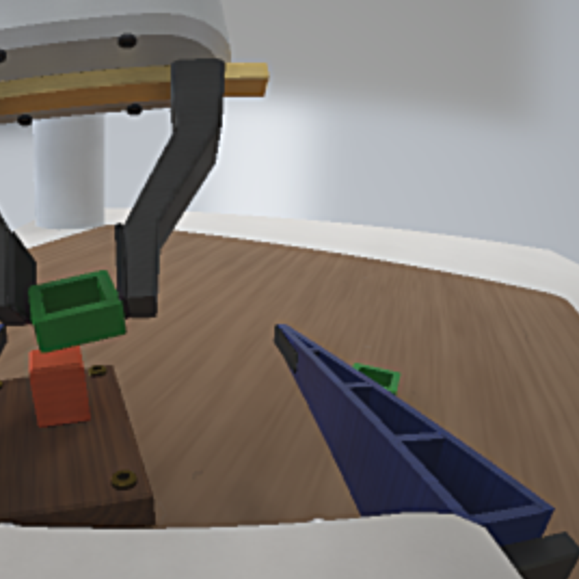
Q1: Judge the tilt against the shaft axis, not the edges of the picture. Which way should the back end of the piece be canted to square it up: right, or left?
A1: It should be canted right.

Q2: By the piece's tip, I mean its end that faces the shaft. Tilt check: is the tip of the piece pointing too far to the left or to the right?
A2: right

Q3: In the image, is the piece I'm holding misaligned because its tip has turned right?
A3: Yes

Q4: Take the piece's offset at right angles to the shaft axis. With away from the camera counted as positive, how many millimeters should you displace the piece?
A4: 6 mm

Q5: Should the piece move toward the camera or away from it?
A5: away

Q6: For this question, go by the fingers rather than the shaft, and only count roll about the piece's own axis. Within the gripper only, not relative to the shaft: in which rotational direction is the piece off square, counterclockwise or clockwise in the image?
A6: Counterclockwise

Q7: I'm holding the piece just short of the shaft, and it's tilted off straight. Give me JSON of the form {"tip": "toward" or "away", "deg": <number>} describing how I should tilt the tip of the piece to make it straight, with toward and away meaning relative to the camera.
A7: {"tip": "toward", "deg": 7}

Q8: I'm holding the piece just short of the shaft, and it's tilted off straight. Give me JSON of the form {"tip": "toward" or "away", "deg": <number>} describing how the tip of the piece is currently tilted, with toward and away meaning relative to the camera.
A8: {"tip": "away", "deg": 7}

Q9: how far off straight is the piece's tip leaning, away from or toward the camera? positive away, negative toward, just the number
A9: +7°

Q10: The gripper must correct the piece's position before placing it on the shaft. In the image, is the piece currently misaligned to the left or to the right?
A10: To the right

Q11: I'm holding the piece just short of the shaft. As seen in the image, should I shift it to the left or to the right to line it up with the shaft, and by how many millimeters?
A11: To the left, 7 mm
